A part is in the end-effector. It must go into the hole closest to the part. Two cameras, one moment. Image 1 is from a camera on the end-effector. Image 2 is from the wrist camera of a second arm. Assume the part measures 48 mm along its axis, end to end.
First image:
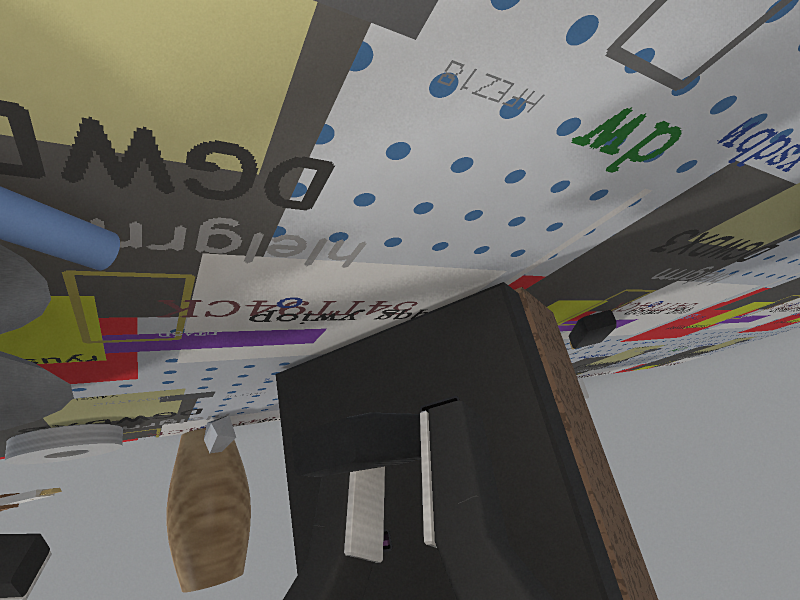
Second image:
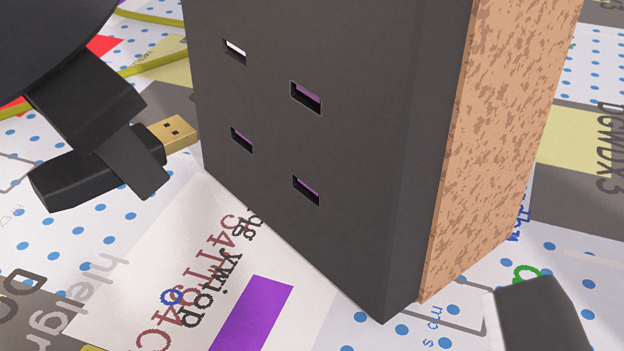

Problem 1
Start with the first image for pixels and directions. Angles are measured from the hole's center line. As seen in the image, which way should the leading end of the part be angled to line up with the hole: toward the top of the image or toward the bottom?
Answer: top

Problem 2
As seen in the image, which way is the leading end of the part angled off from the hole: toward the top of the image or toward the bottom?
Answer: bottom

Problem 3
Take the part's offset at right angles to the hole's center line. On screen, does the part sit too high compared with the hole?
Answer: No

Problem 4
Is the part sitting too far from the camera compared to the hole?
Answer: No

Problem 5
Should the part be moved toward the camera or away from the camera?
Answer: away from the camera

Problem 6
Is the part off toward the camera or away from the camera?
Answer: toward the camera
